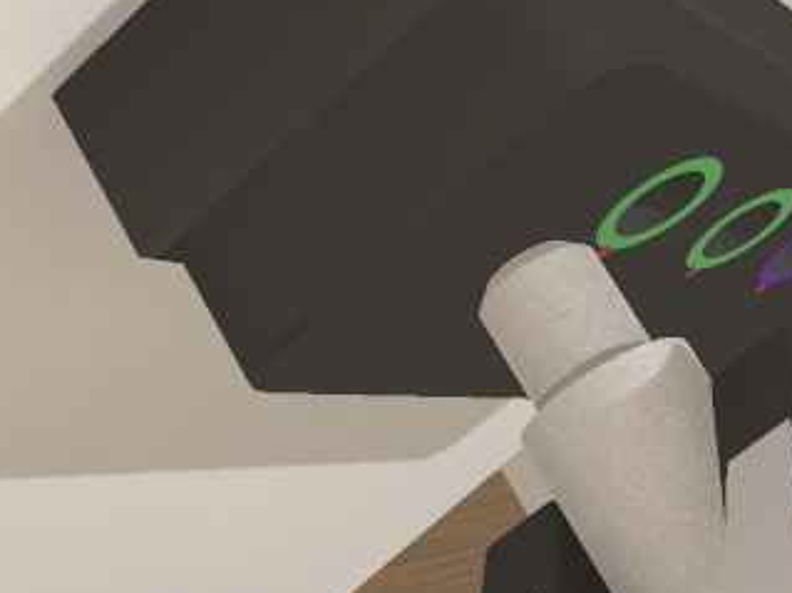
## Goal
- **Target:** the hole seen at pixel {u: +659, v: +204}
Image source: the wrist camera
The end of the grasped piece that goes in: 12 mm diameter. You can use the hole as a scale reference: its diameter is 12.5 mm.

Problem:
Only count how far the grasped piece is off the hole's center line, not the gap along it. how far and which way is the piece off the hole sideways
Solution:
15.0 mm left
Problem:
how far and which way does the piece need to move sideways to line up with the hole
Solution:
15.0 mm right
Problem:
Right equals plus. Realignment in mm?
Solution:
15.0 mm
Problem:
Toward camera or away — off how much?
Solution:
37.6 mm toward the camera.
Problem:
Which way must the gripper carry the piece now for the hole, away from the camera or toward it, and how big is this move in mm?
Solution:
Away from the camera, 37.6 mm.
